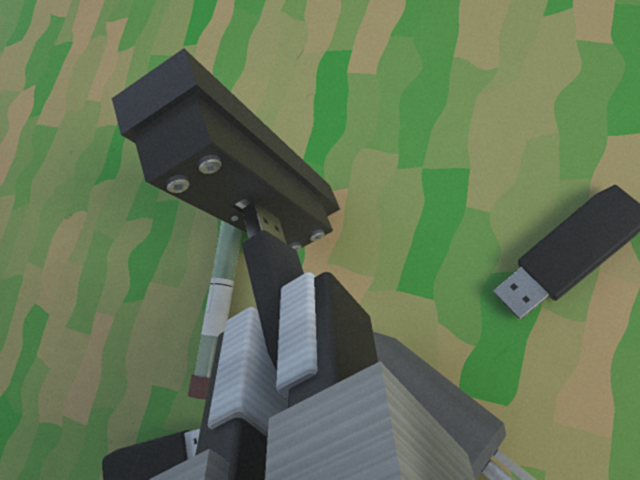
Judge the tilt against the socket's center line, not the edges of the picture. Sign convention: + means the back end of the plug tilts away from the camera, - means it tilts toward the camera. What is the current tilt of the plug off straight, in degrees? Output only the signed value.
-11
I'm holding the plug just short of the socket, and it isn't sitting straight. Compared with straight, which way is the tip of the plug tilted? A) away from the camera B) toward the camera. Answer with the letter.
A
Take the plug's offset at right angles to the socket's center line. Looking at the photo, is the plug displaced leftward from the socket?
No
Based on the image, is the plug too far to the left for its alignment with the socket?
No
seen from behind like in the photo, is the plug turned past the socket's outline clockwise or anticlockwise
anticlockwise
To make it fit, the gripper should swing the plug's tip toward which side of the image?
Left
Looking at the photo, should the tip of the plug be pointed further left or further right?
It should be pointed further left.
